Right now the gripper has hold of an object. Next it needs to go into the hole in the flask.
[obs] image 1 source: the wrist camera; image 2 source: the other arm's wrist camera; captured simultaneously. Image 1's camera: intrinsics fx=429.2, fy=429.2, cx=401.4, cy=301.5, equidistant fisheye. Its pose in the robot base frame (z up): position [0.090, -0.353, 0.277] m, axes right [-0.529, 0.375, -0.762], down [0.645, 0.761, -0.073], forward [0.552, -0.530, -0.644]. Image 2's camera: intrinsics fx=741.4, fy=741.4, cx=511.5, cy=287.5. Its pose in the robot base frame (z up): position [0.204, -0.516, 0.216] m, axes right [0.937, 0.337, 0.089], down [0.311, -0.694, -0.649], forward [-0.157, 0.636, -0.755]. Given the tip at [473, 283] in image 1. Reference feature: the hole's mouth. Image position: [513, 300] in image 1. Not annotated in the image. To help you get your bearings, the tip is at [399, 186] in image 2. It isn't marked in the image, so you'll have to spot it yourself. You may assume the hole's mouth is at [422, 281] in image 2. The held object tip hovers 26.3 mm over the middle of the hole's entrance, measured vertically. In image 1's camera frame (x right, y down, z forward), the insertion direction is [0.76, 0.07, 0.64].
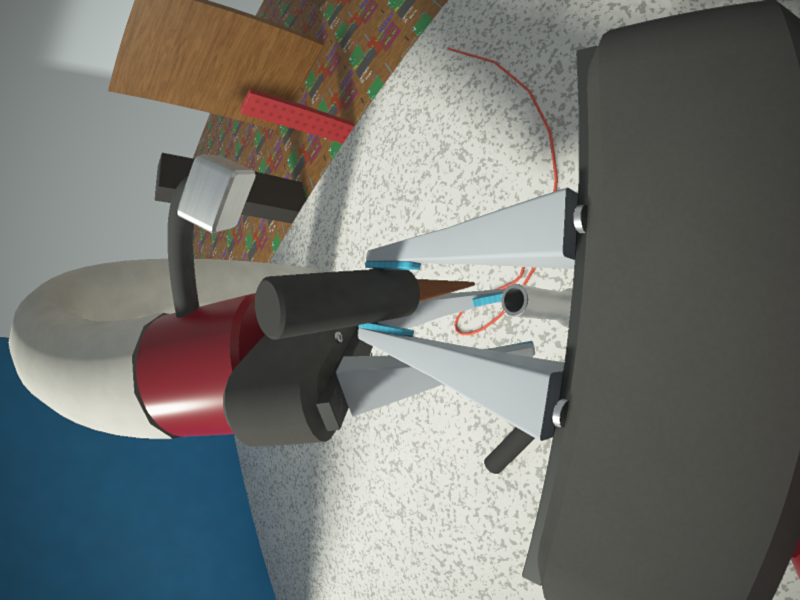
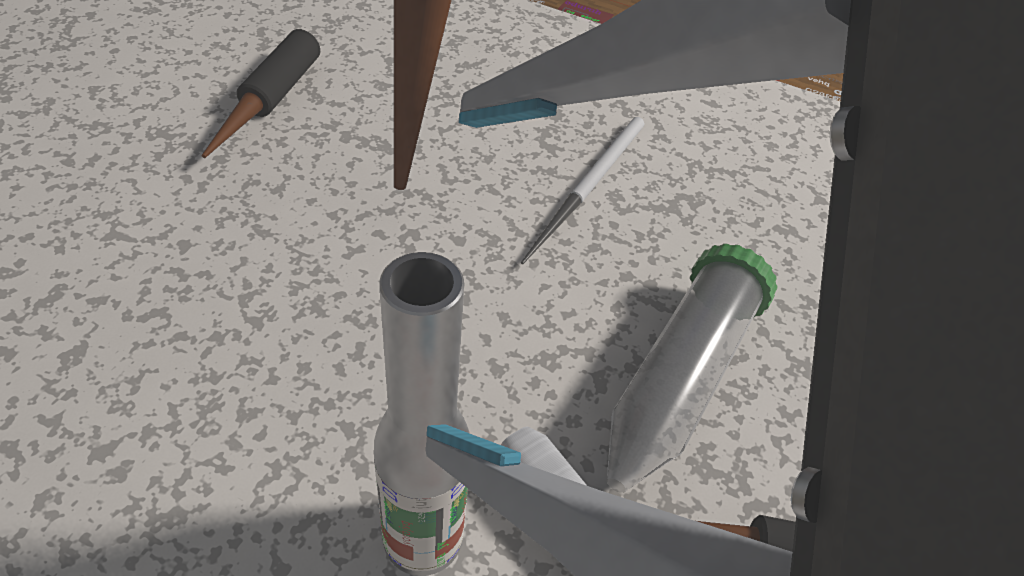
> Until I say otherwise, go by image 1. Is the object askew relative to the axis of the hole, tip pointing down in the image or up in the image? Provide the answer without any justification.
up

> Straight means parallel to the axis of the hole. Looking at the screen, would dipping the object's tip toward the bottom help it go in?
Yes

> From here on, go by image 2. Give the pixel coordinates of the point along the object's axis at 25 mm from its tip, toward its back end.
[419, 21]

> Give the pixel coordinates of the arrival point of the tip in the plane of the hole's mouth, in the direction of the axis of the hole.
[403, 299]

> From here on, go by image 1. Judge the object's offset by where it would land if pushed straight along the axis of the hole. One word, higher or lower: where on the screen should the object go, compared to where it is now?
lower

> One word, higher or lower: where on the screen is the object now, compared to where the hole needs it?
higher

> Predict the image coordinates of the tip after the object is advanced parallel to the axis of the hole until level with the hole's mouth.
[510, 289]

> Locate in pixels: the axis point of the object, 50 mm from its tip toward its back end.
[384, 294]

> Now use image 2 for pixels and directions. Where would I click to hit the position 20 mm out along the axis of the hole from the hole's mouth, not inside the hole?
[421, 198]

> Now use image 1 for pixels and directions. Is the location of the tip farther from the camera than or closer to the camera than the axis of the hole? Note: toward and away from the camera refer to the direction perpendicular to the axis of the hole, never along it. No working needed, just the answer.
farther

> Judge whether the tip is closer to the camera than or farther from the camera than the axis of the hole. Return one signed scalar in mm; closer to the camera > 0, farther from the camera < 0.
-3.0

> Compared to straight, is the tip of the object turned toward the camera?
No

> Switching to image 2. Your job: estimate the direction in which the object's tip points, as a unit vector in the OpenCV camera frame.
[-0.20, 0.75, 0.63]

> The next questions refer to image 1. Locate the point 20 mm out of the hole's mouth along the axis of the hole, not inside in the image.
[486, 296]

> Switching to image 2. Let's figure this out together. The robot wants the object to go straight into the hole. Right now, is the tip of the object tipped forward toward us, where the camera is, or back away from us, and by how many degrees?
Forward toward us, 8.3 degrees.

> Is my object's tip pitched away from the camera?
No.
